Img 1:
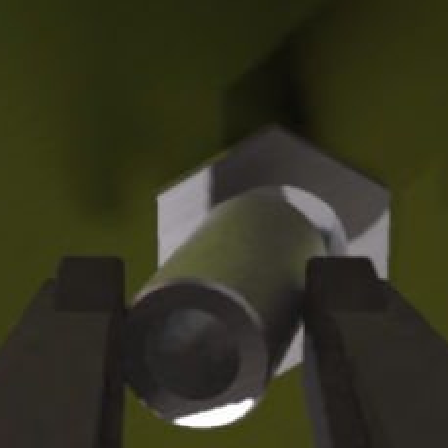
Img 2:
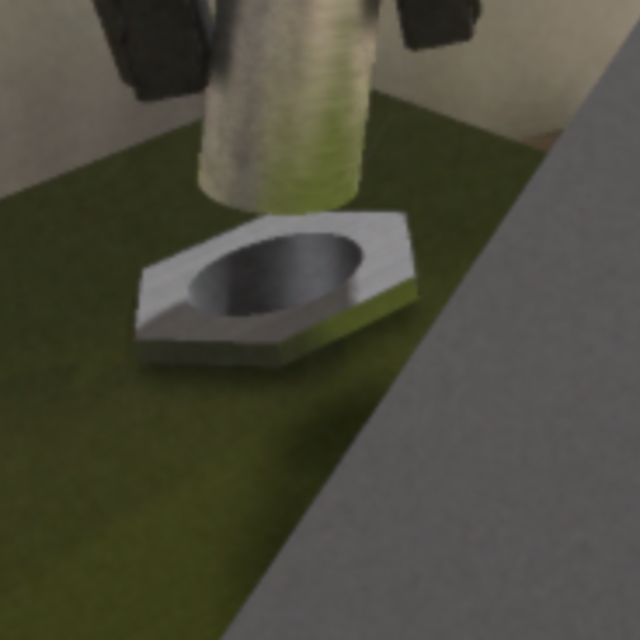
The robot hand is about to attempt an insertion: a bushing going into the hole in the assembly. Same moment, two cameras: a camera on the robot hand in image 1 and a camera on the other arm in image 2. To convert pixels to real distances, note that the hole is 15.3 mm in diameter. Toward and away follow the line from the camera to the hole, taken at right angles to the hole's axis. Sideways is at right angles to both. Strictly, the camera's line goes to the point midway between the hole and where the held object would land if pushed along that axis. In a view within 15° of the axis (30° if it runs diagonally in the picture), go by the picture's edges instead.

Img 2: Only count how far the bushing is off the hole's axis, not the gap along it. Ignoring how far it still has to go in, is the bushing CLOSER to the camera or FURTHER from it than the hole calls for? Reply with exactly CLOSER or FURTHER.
CLOSER
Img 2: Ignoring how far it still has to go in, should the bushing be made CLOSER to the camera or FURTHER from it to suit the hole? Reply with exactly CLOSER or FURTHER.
FURTHER
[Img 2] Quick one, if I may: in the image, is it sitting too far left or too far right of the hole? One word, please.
right
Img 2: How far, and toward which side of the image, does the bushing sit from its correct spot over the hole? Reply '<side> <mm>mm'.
right 1.9mm
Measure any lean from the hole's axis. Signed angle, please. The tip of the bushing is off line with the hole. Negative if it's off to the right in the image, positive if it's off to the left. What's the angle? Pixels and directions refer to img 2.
16°
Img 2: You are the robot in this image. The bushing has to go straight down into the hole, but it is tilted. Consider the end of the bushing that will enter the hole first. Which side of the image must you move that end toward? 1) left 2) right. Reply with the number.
2
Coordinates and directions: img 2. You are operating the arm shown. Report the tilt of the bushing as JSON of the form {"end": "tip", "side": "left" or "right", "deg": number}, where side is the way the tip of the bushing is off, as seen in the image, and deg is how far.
{"end": "tip", "side": "left", "deg": 16}
